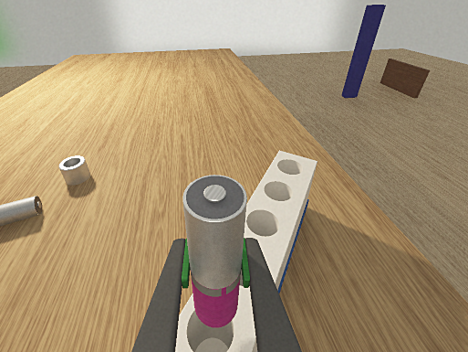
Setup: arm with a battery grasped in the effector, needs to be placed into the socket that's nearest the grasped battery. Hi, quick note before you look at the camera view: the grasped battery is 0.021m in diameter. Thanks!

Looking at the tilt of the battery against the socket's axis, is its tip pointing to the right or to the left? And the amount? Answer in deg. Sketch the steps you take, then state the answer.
Tip at [215, 301]
50 mm back along its center line: [215, 234]
If it were straight, that would be at [214, 235]
The difference has a component of 1.2 px to the right
At about 2.7 px/mm, that's 1.2 / 2.7 = 0.4 mm
Its rear end leans asin(0.4 / 50) = 0° that way
=> 0°
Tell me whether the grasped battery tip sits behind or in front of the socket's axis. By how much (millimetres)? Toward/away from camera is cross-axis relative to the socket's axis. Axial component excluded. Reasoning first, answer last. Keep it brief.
Tip at [215, 301], socket at [210, 329]
Gap along the axis ≈ 12.7 mm
Pushed straight in, it lands at [216, 314]
Its miss has a component of 14.6 px away from the viewer
Scale that way ≈ 2.4 px/mm
Offset = 14.6 / 2.4 = 6.1 mm
=> 6.1 mm behind
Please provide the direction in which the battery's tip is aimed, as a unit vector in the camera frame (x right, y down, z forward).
[0.01, 0.86, 0.51]
